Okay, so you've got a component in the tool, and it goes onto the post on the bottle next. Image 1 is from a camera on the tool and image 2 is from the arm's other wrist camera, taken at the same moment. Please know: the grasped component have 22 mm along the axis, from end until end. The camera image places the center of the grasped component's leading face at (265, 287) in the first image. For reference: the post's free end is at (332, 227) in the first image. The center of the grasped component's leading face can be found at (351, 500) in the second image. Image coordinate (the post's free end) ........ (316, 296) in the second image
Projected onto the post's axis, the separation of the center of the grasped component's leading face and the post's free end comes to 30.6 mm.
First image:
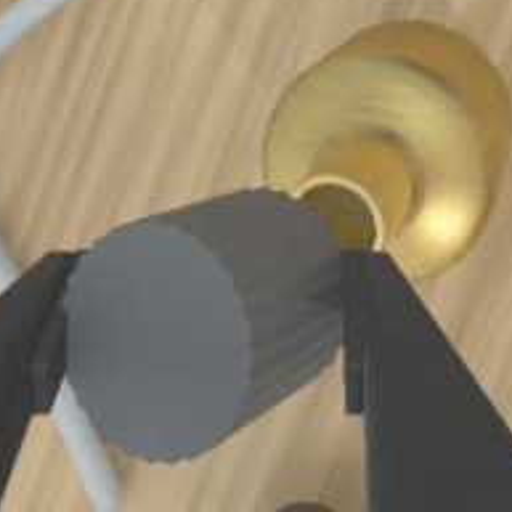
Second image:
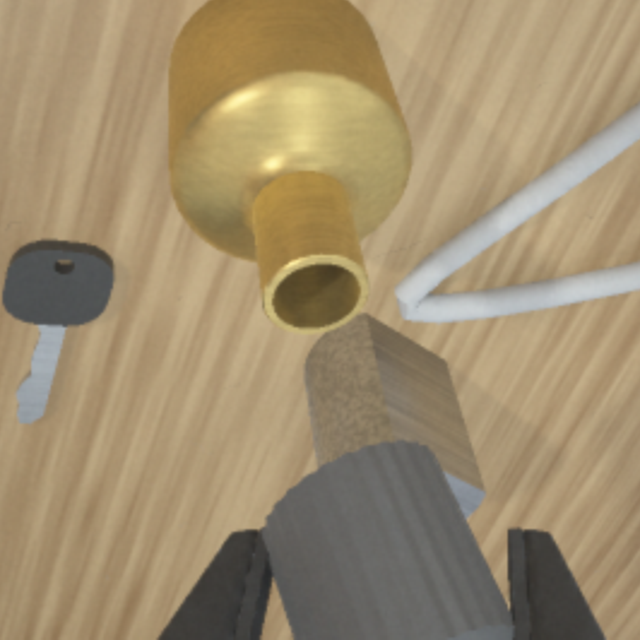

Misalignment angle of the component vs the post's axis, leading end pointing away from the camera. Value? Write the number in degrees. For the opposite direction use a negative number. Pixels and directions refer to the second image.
-8.3
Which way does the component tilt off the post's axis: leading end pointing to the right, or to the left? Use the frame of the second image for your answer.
left
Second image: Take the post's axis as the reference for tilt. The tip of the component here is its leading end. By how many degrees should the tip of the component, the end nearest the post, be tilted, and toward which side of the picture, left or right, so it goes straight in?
11.1° to the right
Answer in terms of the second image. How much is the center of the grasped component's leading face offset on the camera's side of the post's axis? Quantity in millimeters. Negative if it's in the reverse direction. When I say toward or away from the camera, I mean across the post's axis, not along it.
-4
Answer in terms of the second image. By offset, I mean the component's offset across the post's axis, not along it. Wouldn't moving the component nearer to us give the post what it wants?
Yes
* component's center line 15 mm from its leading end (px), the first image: (192, 321)
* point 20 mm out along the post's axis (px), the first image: (292, 282)
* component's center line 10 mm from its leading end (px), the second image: (383, 579)
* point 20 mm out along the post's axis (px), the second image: (336, 409)
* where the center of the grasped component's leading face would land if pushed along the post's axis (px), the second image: (319, 314)
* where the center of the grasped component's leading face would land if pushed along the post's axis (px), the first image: (332, 202)
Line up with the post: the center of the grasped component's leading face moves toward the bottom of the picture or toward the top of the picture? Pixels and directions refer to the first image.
down
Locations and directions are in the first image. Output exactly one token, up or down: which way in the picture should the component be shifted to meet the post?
down
